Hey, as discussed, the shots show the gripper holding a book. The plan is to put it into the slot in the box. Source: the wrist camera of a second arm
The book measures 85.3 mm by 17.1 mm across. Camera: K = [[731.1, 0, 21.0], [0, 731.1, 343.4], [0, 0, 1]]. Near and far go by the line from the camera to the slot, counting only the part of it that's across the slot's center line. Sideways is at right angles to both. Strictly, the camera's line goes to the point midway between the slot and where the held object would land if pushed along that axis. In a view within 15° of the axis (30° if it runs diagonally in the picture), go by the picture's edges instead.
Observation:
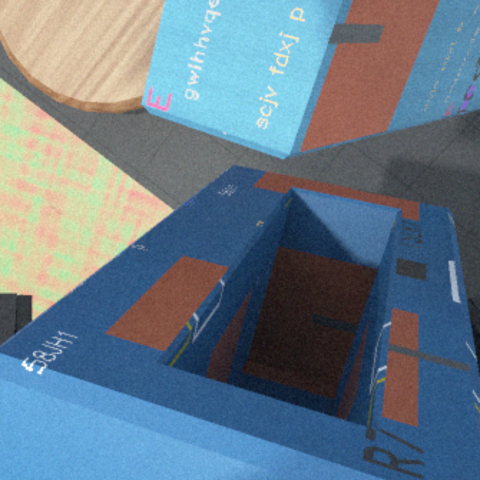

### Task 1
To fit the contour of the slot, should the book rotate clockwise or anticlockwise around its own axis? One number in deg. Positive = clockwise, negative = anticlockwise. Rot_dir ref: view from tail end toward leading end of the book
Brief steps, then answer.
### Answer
Across its leading end, its midline runs from [314, 93] to [423, 123]
Matched to the slot, that would run from [310, 94] to [425, 121]
So it's rolled about 17° clockwise
Answer: -17
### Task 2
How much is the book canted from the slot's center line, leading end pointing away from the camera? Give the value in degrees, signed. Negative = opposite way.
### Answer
2
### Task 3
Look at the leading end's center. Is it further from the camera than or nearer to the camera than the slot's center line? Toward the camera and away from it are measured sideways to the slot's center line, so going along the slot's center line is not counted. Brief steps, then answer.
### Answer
Leading end at [366, 107], slot at [318, 261]
Gap along the axis ≈ 19.5 mm
Pushed straight in, it lands at [325, 241]
Its miss has a component of 20.9 px further from the camera
Scale that way ≈ 1.93 px/mm
Offset = 20.9 / 1.93 = 10.8 mm
Answer: Further
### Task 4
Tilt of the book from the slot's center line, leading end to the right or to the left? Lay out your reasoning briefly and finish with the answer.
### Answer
Leading end at [366, 107]
10 mm back along its center line: [396, 30]
If it were straight, that would be at [390, 29]
The difference has a component of 6.1 px to the right
At about 8.18 px/mm, that's 6.1 / 8.18 = 0.7 mm
Its tail end leans asin(0.7 / 10) = 4° that way, so its leading end points to the left
Answer: Left
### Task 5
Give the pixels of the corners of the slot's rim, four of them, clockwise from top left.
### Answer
[294, 188], [398, 209], [373, 425], [164, 361]
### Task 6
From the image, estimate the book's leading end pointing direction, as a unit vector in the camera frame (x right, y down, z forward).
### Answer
[-0.15, 0.85, 0.51]
